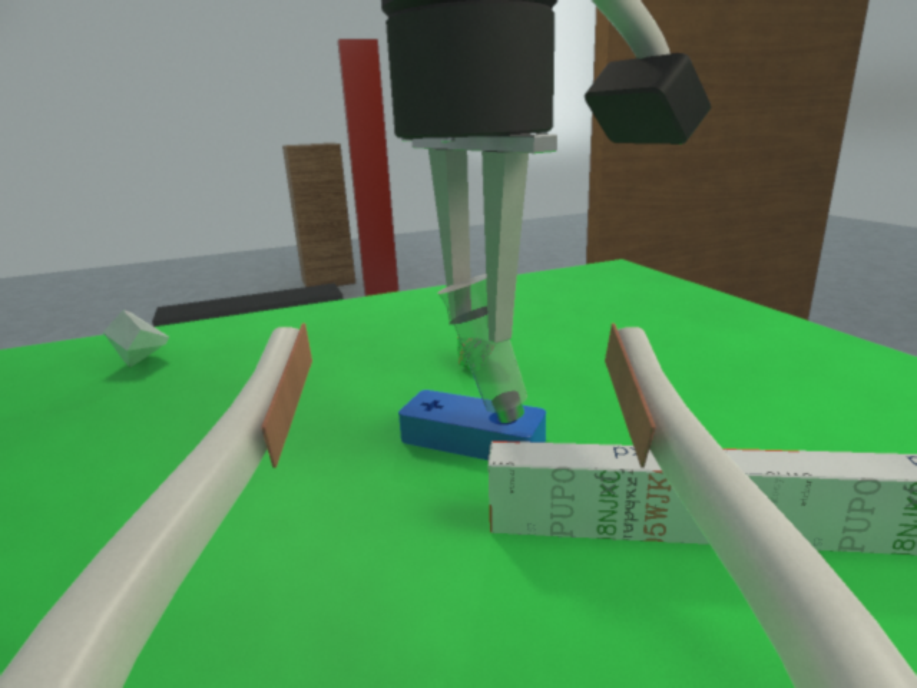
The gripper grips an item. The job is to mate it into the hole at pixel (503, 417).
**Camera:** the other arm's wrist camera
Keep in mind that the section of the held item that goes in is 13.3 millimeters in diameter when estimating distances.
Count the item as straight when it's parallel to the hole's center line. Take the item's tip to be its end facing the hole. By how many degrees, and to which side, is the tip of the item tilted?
18° to the right
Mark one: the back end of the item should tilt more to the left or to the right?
right
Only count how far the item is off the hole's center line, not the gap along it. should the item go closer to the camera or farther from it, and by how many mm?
farther from the camera, 13.9 mm
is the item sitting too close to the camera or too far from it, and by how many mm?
too close to the camera, 13.9 mm
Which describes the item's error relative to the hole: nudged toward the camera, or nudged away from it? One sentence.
It's nudged toward the camera.
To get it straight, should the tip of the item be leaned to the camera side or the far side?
Lean it 8° to the far side.
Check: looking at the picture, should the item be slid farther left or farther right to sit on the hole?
Farther left
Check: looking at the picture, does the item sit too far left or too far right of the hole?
Too far right
